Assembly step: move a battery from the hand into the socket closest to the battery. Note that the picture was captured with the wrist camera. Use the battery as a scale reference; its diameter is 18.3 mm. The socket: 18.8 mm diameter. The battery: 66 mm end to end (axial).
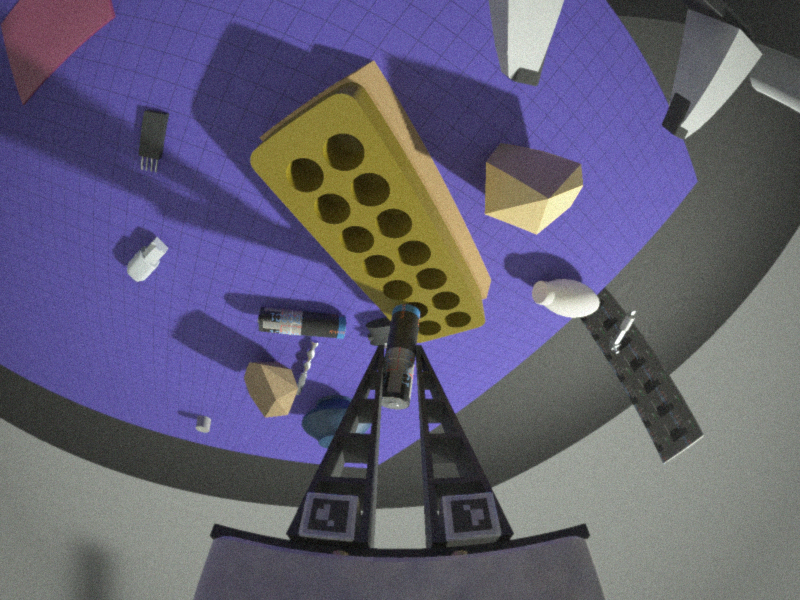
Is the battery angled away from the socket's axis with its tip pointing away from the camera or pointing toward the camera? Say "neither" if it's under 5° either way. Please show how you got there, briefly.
If it were straight, the battery would be seen about 52° from end-on
It's seen about 52° from end-on
Its tail end leans 52 - 52 = 0°
Answer: neither

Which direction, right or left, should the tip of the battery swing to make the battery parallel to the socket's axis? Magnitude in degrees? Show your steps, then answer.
Tip at (406, 312)
50 mm back along its center line: (396, 380)
If it were straight, that would be at (404, 380)
The difference has a component of 7.7 px left
At about 1.73 px/mm, that's 7.7 / 1.73 = 4.5 mm
Its tail end leans asin(4.5 / 50) = 5° that way, so its tip points right
Answer: 5° left
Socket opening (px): (414, 310)
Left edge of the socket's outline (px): (399, 310)
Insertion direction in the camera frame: [0.03, -0.77, 0.64]
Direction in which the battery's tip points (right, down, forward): [0.12, -0.76, 0.64]

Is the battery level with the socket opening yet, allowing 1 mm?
Yes
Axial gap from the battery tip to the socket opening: 0.9 mm
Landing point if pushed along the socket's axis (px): (406, 311)
